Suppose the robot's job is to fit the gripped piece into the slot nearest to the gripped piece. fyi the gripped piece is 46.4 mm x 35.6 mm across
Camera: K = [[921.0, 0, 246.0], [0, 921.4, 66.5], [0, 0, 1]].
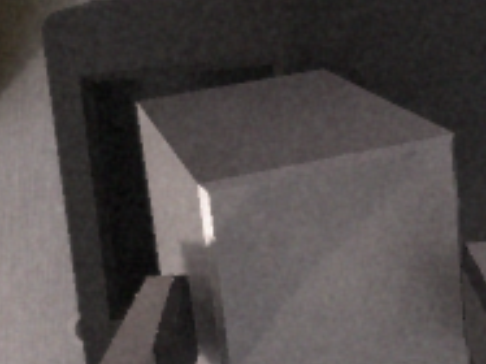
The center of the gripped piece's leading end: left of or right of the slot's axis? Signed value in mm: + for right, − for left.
10

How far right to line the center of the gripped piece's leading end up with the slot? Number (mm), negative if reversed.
-10

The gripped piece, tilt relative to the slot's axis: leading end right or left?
Left

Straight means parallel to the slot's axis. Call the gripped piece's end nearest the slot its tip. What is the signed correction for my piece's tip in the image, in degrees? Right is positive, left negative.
18°

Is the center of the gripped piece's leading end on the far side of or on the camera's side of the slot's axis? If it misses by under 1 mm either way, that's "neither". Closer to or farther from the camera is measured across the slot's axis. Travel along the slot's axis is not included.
Camera's side

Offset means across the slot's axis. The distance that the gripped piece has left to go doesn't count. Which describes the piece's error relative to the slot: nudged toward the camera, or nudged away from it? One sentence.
It's nudged toward the camera.
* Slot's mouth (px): (194, 190)
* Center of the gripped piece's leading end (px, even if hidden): (245, 202)
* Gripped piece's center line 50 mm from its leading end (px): (342, 316)
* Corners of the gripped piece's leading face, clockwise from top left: (141, 104), (317, 74), (339, 291), (173, 331)
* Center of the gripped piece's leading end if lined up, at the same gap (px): (188, 207)
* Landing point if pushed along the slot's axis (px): (247, 186)
